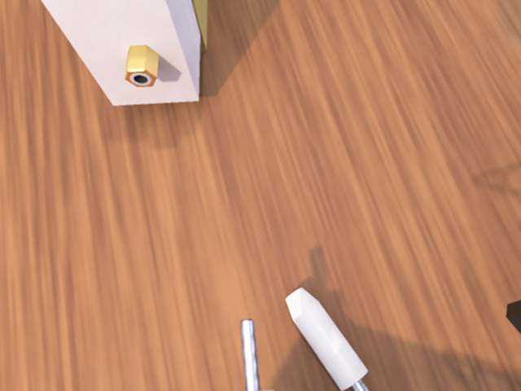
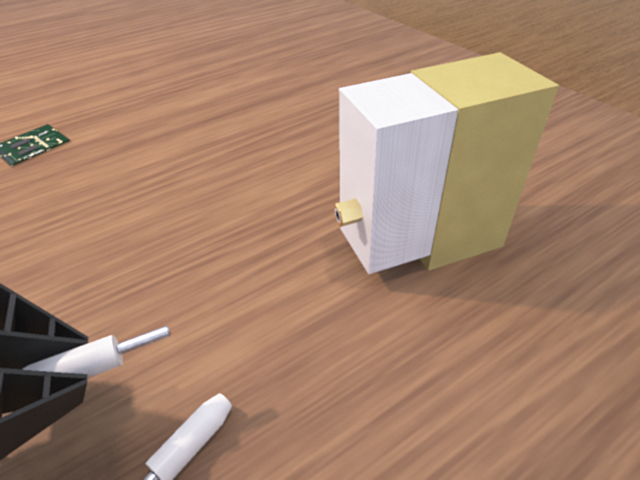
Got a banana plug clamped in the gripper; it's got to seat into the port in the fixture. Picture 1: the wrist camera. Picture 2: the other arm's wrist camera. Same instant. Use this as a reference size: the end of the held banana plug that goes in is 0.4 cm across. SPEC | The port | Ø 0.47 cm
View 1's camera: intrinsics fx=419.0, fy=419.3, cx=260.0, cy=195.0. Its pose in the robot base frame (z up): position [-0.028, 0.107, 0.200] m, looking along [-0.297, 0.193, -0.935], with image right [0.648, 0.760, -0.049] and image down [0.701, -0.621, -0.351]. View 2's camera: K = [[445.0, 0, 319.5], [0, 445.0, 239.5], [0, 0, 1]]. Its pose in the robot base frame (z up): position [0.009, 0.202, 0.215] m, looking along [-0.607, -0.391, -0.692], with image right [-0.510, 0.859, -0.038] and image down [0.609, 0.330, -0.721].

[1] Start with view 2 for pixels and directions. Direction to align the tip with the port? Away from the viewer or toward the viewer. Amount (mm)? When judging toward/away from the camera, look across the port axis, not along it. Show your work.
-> View 2: tip at [169, 330], port at [337, 215]
View 1: tip at [246, 319], port at [140, 79]
Let g be the gap along the axis, d the offset away from view 2's camera, and s the offset downward in view 2
s ≈ 24.9 mm
In view 2 it looks 68.2 mm out along the axis: 0.96 g + 0.28 d - 0.02 s = 68.2
In view 1 it looks 32.0 mm across the axis (right is positive): -0.39 d + 0.92 s = 32.0
Solving: g = 78.4 mm, d = -23.3 mm
So: Away, 23.3 mm
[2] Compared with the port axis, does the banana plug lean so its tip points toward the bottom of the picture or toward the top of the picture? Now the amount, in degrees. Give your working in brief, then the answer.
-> Tip at [169, 330]
30 mm back along its center line: [80, 363]
If it were straight, that would be at [80, 358]
The difference has a component of 4.8 px toward the bottom of the picture
At about 2.96 px/mm, that's 4.8 / 2.96 = 1.6 mm
Its back end leans asin(1.6 / 30) = 3° that way, so its tip points toward the top of the picture
So: Up, 3°
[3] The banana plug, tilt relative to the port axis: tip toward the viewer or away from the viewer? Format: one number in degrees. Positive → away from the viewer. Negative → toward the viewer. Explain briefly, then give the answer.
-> Tip at [169, 330]
30 mm back along its center line: [80, 363]
If it were straight, that would be at [80, 358]
The difference has a component of 1.4 px toward the viewer
At about 1.06 px/mm, that's 1.4 / 1.06 = 1.3 mm
Its back end leans asin(1.3 / 30) = 2° that way, so its tip points away from the viewer
So: +2
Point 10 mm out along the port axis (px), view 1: [138, 104]
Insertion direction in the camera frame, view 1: [-0.03, -0.94, 0.35]
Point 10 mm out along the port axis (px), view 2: [316, 221]
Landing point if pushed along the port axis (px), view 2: [370, 267]
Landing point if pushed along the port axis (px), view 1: [242, 74]
